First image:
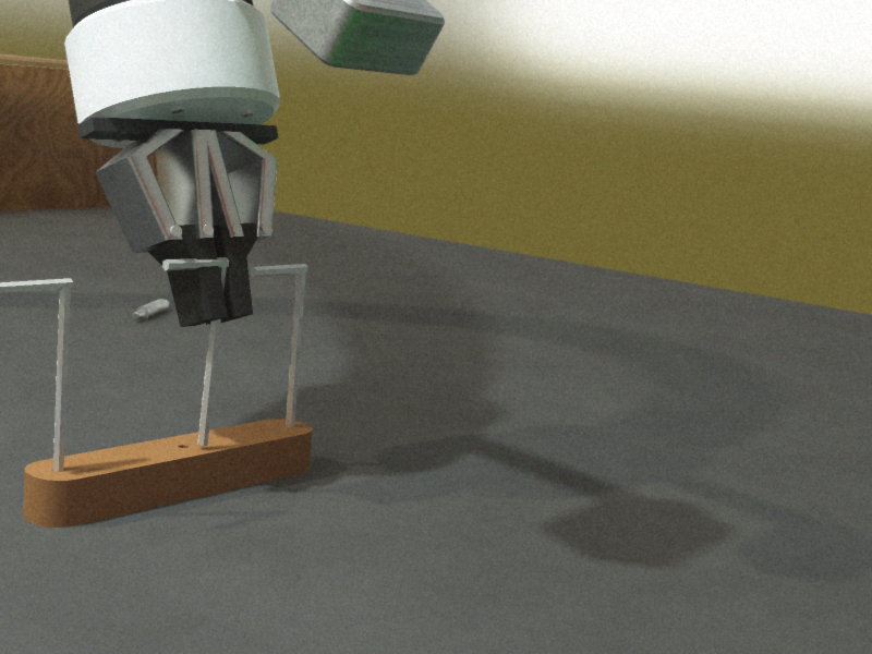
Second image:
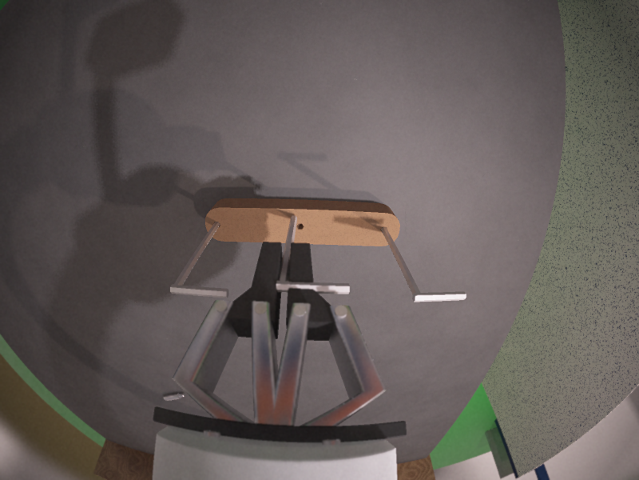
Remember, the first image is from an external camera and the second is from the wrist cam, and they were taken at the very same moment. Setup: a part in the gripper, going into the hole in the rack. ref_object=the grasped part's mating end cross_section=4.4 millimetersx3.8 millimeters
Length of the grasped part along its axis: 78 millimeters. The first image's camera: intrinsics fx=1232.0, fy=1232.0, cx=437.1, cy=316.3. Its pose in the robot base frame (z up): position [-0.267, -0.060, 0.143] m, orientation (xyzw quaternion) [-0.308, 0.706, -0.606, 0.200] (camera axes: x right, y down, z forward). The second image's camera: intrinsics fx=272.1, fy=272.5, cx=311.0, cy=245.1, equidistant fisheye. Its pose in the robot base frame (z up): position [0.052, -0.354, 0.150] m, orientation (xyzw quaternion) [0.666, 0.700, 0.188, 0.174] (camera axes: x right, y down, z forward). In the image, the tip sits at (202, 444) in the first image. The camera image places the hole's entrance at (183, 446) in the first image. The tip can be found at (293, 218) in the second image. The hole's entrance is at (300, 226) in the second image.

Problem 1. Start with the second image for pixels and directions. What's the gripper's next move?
Swing the part's back end 3° away from the camera, pivoting on its tip. Shift the part 4.5 mm right and 6.7 mm away from the camera. Then guide it straight in.
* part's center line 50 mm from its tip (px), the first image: (214, 326)
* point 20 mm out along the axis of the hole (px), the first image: (186, 399)
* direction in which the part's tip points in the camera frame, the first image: [-0.14, 0.97, 0.21]
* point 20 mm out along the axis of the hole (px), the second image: (299, 241)
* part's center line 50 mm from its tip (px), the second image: (287, 255)
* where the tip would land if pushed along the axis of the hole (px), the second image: (294, 216)
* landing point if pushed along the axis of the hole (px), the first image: (202, 449)
